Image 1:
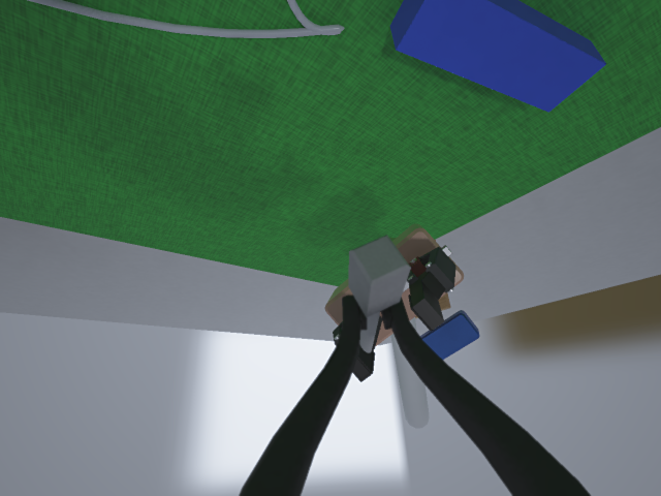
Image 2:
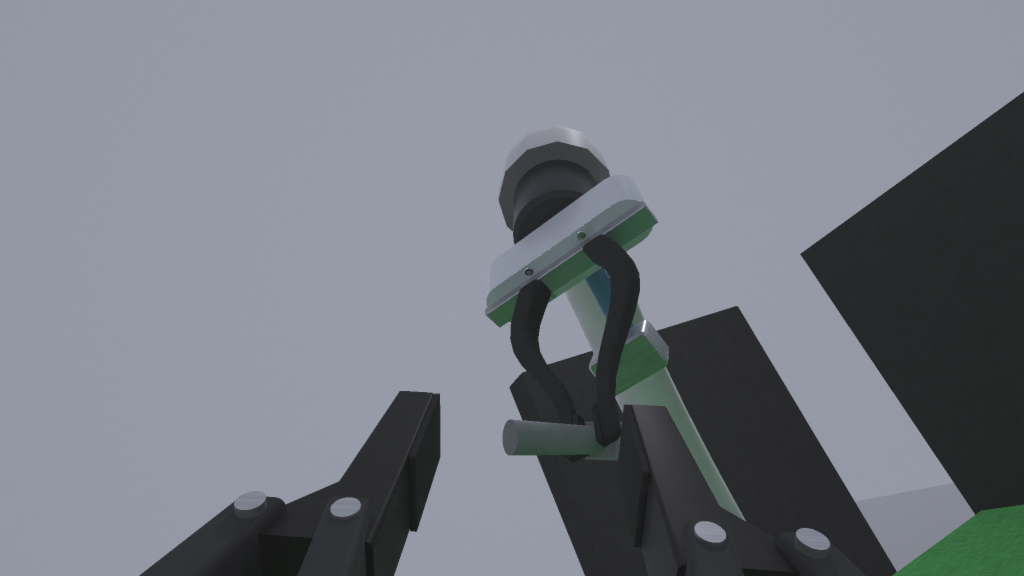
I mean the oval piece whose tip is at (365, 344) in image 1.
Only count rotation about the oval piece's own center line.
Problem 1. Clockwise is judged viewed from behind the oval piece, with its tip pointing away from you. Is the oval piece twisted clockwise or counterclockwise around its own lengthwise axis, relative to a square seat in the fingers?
counterclockwise
